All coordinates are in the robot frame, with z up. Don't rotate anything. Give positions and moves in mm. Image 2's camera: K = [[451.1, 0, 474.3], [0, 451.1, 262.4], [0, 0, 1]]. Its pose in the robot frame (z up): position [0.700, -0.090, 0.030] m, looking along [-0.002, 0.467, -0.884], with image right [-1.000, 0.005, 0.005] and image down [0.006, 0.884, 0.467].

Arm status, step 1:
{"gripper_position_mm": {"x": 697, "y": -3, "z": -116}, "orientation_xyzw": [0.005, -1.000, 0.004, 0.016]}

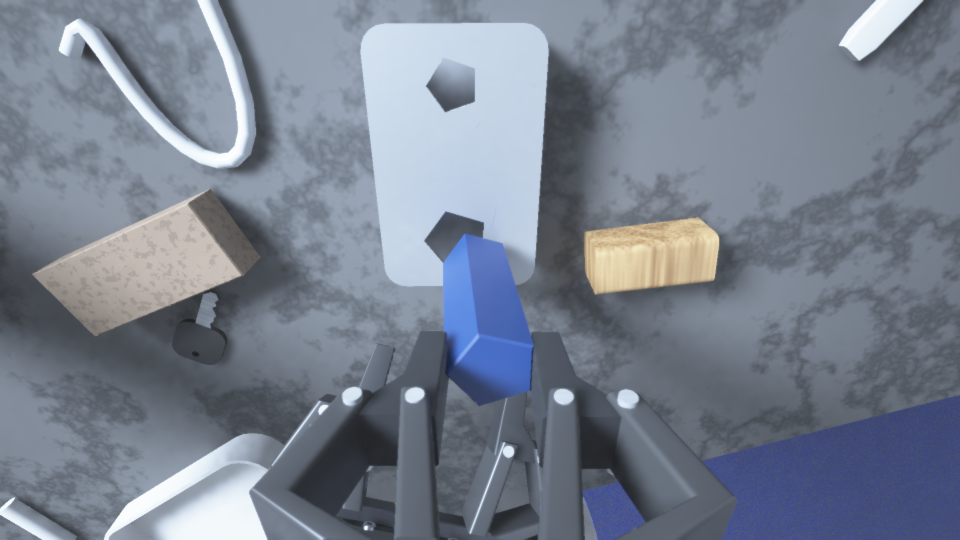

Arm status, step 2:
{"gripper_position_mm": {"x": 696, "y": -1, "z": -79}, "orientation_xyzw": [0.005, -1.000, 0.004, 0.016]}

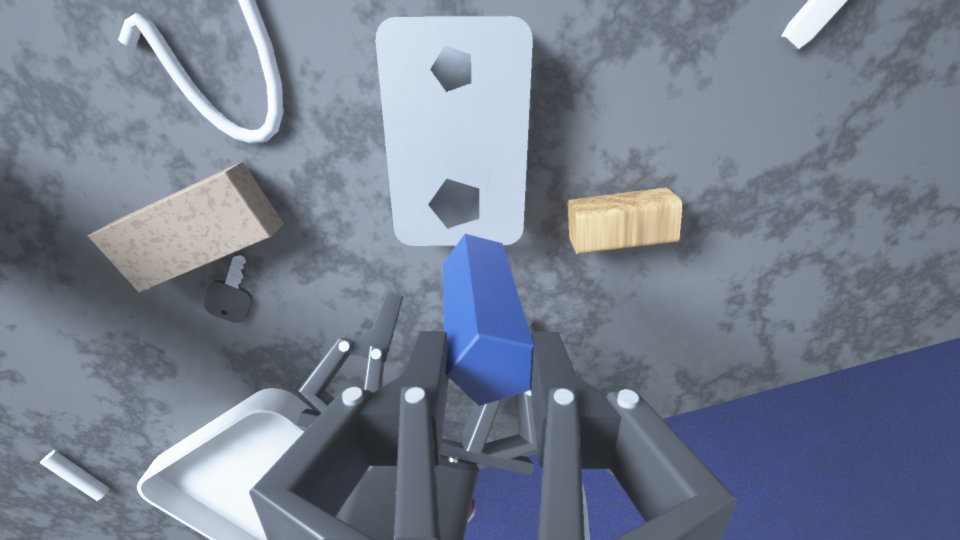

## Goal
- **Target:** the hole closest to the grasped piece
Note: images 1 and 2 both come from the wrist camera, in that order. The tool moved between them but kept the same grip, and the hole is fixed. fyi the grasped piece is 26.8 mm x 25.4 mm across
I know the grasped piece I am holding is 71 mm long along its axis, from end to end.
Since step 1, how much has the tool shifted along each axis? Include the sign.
{"x": -1, "y": 2, "z": 37}

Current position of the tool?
{"x": 696, "y": -1, "z": -79}

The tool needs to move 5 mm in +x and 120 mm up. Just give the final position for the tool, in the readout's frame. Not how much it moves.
{"x": 701, "y": -1, "z": 41}

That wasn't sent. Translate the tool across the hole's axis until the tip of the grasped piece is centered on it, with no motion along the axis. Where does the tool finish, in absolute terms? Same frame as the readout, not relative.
{"x": 705, "y": -11, "z": -79}
